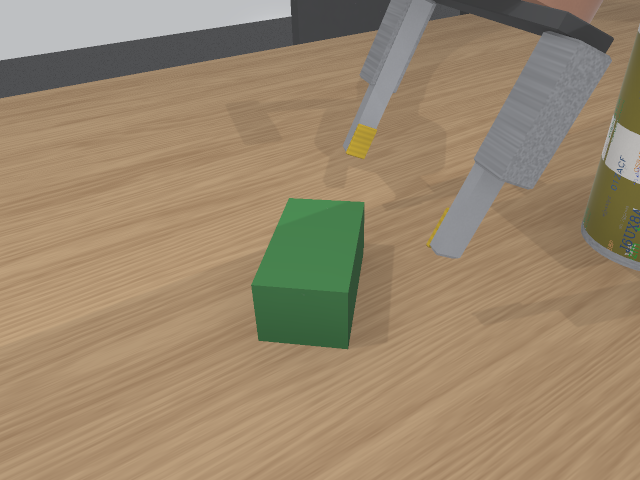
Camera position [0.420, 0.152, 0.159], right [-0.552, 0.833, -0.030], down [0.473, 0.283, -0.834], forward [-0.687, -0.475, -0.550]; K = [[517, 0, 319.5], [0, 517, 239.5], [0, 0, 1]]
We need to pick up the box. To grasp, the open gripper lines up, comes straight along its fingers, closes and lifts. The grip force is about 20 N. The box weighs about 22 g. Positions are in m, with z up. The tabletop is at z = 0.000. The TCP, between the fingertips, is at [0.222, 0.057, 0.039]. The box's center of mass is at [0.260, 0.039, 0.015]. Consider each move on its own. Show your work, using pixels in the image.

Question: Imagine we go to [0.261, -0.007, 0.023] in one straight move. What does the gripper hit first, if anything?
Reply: Path of the gripper's tip: [389, 195] to [239, 225]
Height above the table: 0.039 m to 0.023 m
After 0.037 m, a finger hits the box at [352, 265].
Answer: The box

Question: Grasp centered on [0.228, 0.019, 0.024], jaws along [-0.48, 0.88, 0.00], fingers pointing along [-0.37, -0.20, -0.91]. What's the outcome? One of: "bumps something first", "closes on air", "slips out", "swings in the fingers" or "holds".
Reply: Open fingertips: [229, 207] and [409, 210]
Their height above the table: 0.024 m
Way in: clear.
The fingers overlap it by 0.010 m from their tips.
Width at the pads: 0.038 m
Once gripped, the pads press on it head-on.
Weight: about 22 g
Center of mass: [315, 266]
The pads can hold that.
Answer: holds

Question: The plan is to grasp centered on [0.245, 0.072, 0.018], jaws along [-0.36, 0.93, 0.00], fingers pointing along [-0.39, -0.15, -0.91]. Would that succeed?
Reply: Open fingertips: [294, 254] and [501, 276]
Their height above the table: 0.018 m
Way in: a finger hits the box at [283, 247].
Answer: No

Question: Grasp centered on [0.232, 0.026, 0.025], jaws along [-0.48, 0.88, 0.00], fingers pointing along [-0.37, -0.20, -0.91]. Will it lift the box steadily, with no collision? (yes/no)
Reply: Open fingertips: [233, 212] and [417, 215]
Their height above the table: 0.025 m
Way in: clear.
The fingers overlap it by 0.009 m from their tips.
Width at the pads: 0.039 m
Once gripped, the pads press on it head-on.
Weight: about 22 g
Center of mass: [315, 266]
The pads can hold that.
Answer: yes

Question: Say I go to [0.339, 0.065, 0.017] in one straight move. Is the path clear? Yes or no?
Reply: Path of the gripper's tip: [389, 195] to [249, 404]
Height above the table: 0.039 m to 0.017 m
After 0.040 m, a finger hits the box at [328, 200].
Answer: No

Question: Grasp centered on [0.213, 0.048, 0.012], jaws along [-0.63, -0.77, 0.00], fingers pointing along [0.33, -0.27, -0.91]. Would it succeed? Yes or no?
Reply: Open fingertips: [349, 190] and [419, 282]
Their height above the table: 0.012 m
Way in: clear.
Between the pads: nothing. They close 0.004 m to the side of it.
Answer: No
